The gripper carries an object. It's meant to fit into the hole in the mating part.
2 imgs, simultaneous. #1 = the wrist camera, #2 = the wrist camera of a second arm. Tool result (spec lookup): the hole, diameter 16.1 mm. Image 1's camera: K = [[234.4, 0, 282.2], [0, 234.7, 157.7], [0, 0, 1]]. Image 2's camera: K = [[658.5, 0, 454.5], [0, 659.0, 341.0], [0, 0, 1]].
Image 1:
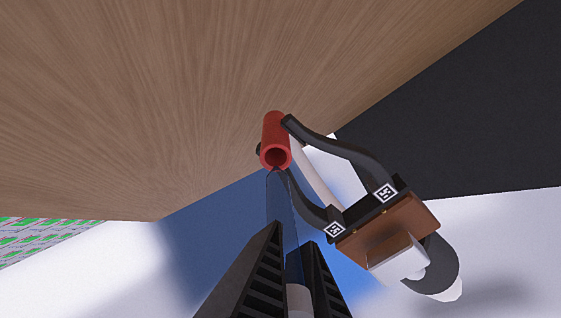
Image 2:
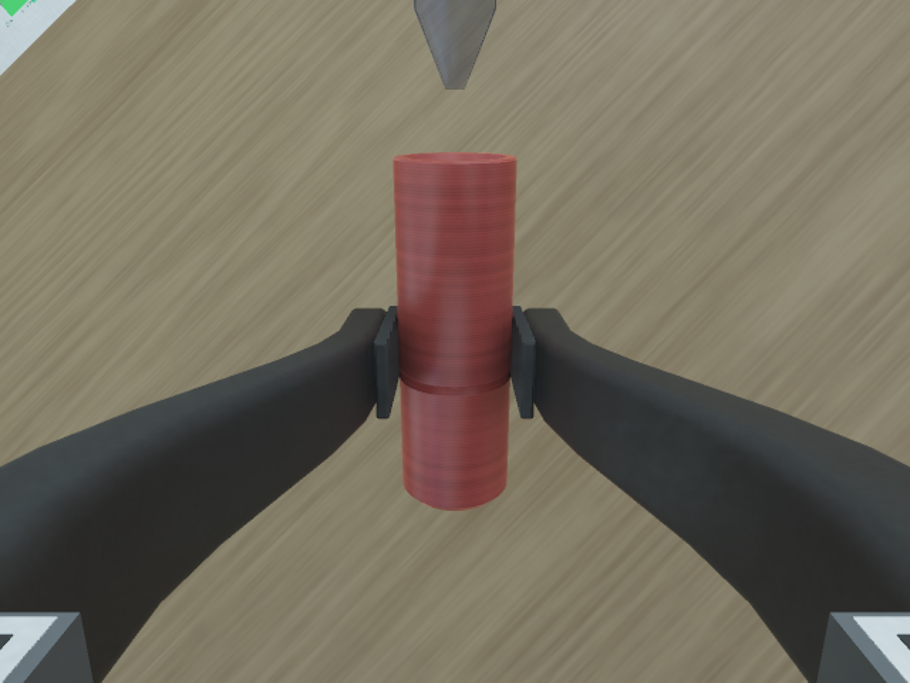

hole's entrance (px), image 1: (275, 158)
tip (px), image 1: (276, 167)
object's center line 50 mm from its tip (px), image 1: (281, 227)
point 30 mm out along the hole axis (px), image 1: (276, 184)
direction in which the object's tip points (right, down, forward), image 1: [-0.07, -0.54, 0.84]
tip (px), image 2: (454, 88)
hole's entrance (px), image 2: (454, 156)
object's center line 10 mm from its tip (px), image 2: (455, 26)
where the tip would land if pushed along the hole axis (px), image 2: (454, 156)
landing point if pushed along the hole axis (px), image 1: (275, 158)

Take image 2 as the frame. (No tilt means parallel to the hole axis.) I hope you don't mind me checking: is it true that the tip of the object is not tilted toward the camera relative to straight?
Yes

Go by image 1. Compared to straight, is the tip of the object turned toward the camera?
Yes

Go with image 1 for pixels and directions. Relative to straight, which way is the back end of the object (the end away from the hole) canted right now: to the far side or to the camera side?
Far side
